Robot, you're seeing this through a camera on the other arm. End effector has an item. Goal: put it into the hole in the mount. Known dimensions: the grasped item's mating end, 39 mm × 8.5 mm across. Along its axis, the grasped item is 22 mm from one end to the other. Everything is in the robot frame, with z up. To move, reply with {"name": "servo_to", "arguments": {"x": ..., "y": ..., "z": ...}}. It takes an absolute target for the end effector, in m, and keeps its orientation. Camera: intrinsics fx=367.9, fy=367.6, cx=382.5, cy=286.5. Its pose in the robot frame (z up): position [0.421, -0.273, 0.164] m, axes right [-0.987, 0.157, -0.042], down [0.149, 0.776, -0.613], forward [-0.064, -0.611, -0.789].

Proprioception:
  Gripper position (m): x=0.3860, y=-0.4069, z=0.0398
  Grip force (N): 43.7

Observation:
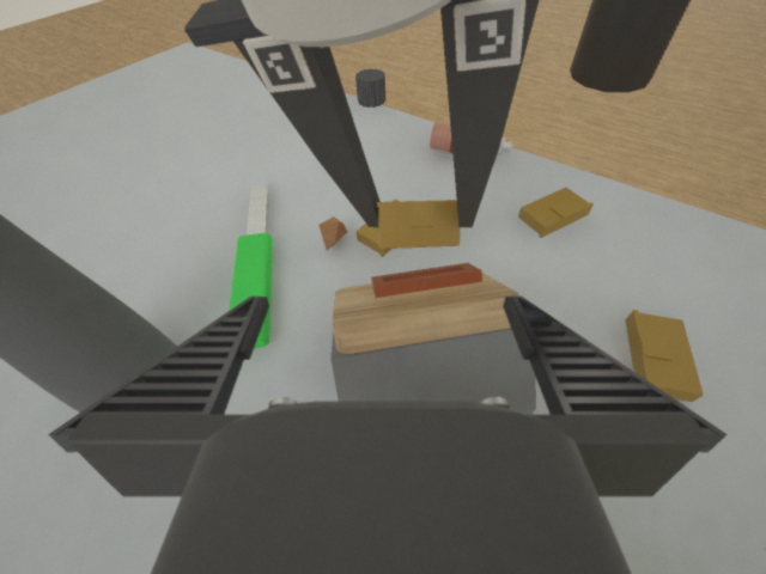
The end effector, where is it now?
x=0.3860, y=-0.4069, z=0.0398
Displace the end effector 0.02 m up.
{"name": "servo_to", "arguments": {"x": 0.3860, "y": -0.4069, "z": 0.0598}}
